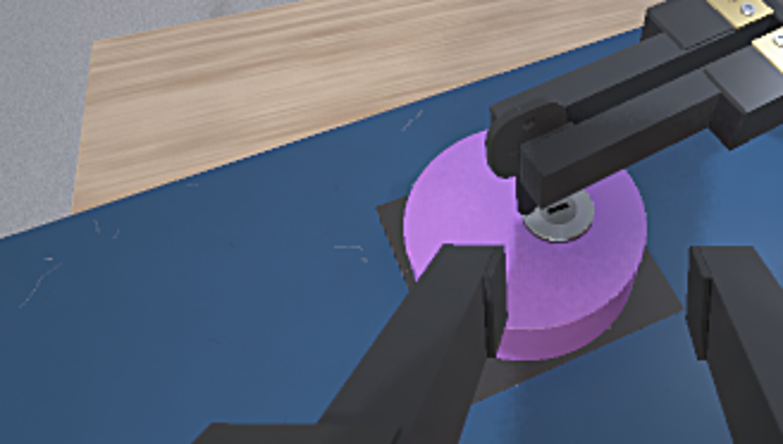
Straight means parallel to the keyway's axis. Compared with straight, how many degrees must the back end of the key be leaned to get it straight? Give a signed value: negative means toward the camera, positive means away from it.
-2°
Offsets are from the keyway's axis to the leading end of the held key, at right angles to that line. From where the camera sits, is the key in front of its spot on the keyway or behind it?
in front
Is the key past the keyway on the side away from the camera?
No
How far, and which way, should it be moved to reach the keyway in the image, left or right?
10.0 mm right
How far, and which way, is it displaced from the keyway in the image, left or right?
10.0 mm left
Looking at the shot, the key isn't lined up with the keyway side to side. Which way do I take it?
Right
